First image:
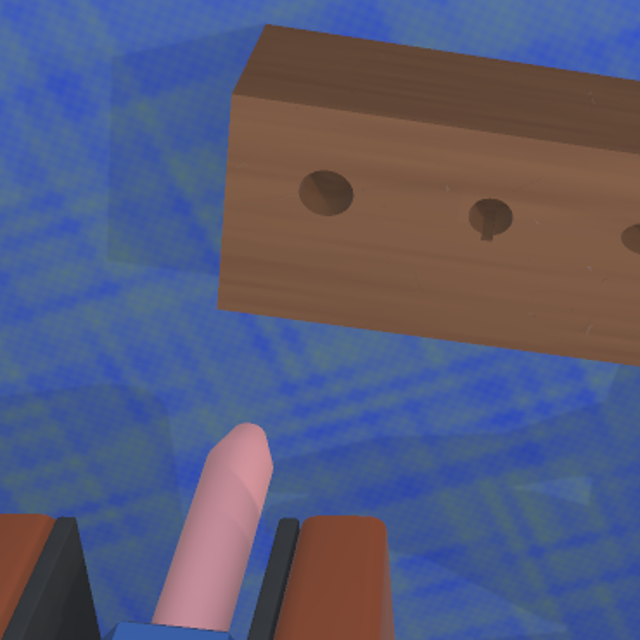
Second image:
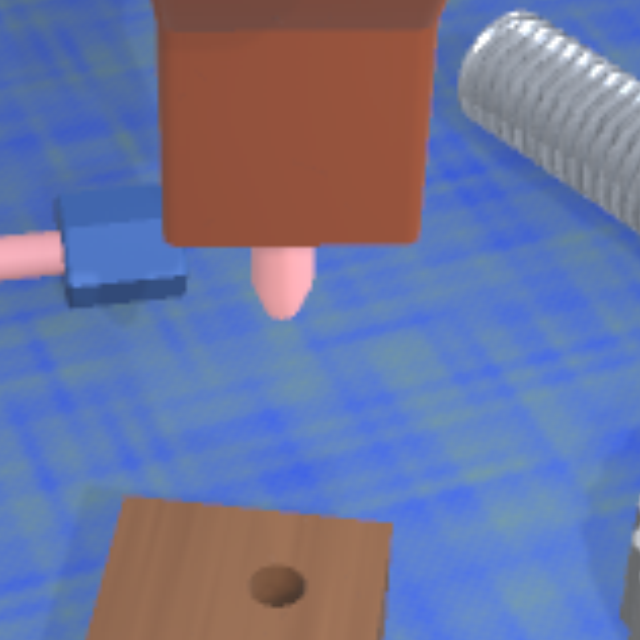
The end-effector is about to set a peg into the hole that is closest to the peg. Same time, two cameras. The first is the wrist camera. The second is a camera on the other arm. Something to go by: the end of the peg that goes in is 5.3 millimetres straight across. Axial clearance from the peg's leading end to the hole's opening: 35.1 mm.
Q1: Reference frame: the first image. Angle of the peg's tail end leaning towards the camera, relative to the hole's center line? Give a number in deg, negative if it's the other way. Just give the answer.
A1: 0
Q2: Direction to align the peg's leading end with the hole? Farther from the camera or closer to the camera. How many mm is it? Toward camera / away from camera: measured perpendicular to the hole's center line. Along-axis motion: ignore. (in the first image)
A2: 0.0 mm
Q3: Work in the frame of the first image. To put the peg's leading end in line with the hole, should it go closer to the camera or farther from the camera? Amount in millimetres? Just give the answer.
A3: 0.0 mm
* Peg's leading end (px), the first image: [248, 436]
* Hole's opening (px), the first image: [326, 193]
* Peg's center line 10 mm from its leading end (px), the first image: [219, 532]
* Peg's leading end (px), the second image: [281, 308]
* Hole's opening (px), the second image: [277, 586]
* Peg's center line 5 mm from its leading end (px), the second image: [282, 263]
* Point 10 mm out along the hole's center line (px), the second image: [278, 514]
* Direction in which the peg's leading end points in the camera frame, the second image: [0.00, 0.67, 0.74]
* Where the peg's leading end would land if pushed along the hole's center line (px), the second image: [276, 586]
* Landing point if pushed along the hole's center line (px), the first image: [326, 193]
